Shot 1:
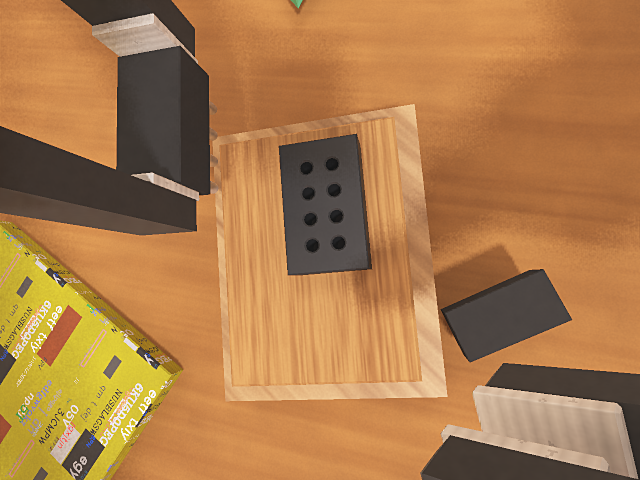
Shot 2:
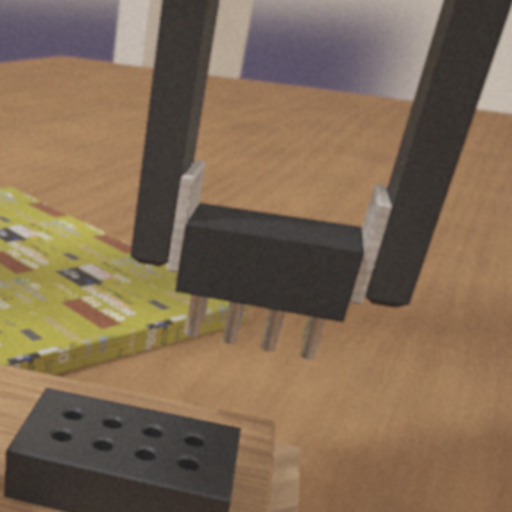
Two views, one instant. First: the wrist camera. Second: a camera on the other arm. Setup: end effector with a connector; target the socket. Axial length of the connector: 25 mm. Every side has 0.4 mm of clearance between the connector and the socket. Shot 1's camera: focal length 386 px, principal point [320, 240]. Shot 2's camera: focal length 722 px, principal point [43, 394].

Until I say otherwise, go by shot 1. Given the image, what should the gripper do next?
Turn the connector 2.1 deg counterclockwise, as seen from its tail end. Shift the connector 34.9 mm right and 15.9 mm toward the bottom of the picture. Then push it straight in.

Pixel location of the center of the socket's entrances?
[321, 204]

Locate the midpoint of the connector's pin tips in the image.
[200, 150]

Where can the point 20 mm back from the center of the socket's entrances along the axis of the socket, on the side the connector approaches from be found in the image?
[305, 189]

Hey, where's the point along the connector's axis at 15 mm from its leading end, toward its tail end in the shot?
[171, 131]

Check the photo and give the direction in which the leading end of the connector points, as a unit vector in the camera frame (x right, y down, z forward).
[0.21, 0.09, 0.97]

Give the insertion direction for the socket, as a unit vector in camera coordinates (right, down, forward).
[0.21, 0.09, 0.97]

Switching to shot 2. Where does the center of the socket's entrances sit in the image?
[128, 437]

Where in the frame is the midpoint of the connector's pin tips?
[250, 337]

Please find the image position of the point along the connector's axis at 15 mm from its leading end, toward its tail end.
[265, 271]

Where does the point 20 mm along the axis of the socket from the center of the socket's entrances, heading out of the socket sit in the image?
[141, 342]

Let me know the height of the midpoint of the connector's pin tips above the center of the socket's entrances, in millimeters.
9.8

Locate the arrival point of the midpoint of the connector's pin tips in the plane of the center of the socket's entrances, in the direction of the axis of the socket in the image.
[241, 376]

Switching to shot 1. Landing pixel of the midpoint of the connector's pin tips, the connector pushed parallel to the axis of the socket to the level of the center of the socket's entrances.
[216, 160]
